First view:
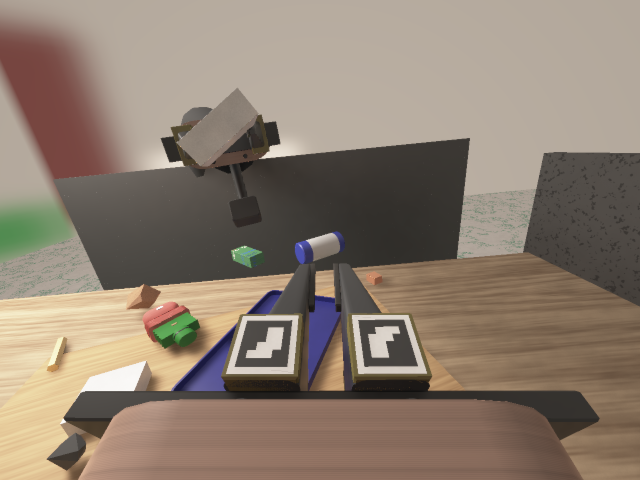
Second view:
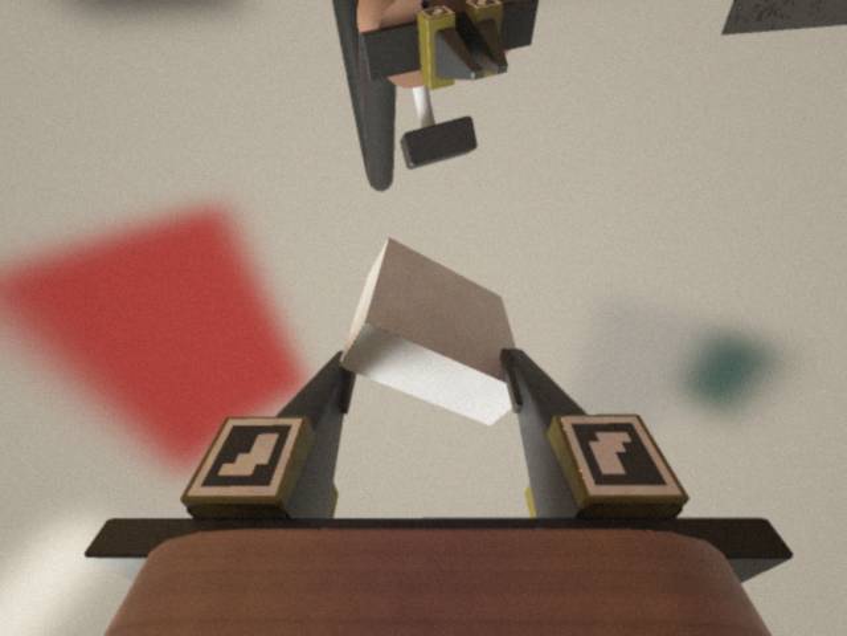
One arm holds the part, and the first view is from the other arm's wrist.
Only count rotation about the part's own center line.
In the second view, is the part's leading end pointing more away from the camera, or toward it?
away
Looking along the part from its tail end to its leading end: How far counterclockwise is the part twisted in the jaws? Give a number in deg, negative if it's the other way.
-31
